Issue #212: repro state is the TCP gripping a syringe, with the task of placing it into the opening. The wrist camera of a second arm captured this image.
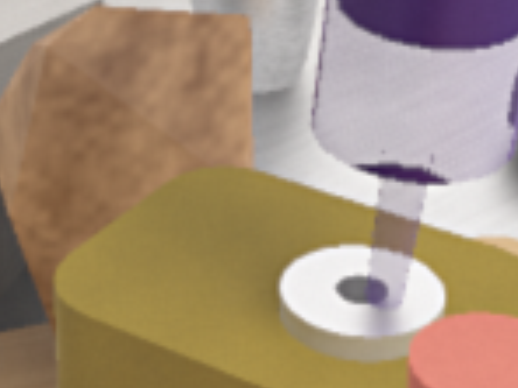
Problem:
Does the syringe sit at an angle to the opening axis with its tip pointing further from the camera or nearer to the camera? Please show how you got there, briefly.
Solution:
If it were straight, the syringe would be seen about 56° from end-on
It's seen about 54° from end-on
Its rear end leans 56 - 54 = 2° nearer to the camera, so its tip points further from the camera
So: further
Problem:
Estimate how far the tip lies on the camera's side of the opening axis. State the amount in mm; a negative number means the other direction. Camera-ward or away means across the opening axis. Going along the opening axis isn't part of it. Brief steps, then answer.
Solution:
Tip at [383, 298], opening at [361, 289]
Gap along the axis ≈ 0.9 mm
Pushed straight in, it lands at [383, 304]
Its miss has a component of 12.9 px nearer to the camera
Scale that way ≈ 4.45 px/mm
Offset = 12.9 / 4.45 = 2.9 mm
So: 2.9
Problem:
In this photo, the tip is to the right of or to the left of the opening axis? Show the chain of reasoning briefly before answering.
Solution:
Tip at [383, 298], opening at [361, 289]
Gap along the axis ≈ 0.9 mm
Pushed straight in, it lands at [383, 304]
Its miss has a component of 22.8 px to the right
Scale that way ≈ 8.15 px/mm
Offset = 22.8 / 8.15 = 2.8 mm
So: right
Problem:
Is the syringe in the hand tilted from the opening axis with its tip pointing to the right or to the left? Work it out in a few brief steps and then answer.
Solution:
Tip at [383, 298]
30 mm back along its center line: [419, 86]
If it were straight, that would be at [406, 80]
The difference has a component of 13.5 px to the right
At about 9.07 px/mm, that's 13.5 / 9.07 = 1.5 mm
Its rear end leans asin(1.5 / 30) = 3° that way, so its tip points to the left
So: left
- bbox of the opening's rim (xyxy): [334, 274, 389, 304]
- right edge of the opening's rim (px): [389, 292]
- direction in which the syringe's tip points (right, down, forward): [-0.01, 0.81, 0.59]
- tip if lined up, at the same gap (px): [362, 284]
